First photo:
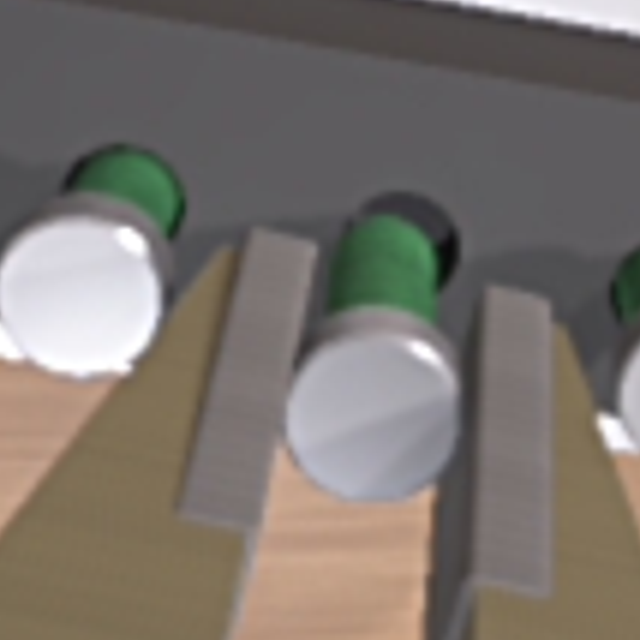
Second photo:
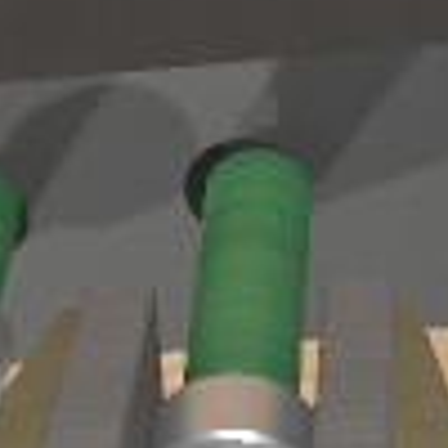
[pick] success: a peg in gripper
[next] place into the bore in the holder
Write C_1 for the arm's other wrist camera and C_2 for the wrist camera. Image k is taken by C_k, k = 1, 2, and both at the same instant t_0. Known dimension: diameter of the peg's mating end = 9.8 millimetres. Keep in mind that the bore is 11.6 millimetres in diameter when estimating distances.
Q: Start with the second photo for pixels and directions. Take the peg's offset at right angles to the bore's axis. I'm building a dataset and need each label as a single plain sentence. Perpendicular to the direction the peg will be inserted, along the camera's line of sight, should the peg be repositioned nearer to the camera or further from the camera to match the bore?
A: It should be repositioned further from the camera.
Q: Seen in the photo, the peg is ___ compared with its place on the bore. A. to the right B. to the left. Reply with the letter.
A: A
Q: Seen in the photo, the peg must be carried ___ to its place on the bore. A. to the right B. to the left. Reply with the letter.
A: B
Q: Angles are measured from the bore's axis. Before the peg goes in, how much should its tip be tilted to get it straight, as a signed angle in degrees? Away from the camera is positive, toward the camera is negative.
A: +2°
